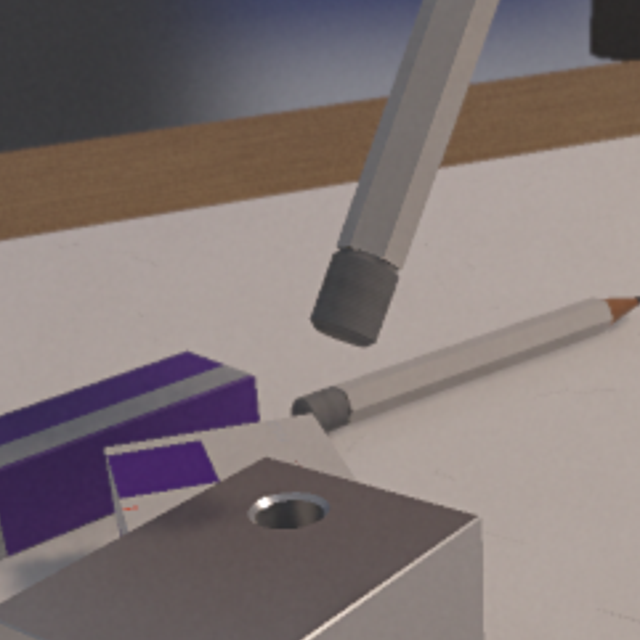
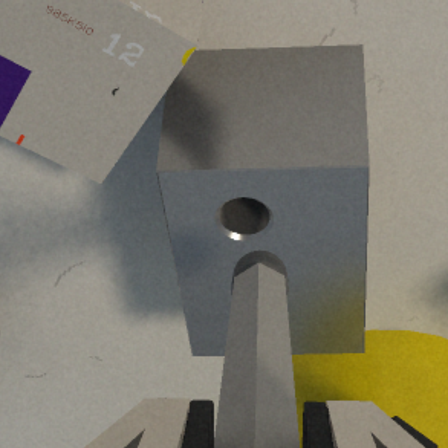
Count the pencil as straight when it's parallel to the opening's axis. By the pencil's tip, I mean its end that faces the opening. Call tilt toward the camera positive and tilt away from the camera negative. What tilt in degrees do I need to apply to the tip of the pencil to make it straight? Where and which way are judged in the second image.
+35°

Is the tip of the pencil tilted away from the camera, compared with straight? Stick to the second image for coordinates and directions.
Yes

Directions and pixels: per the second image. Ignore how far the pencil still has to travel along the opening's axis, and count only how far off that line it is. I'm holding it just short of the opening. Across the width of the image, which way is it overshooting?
To the right.

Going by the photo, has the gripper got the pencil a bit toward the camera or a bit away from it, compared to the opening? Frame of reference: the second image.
A bit toward the camera, 8.9 mm.
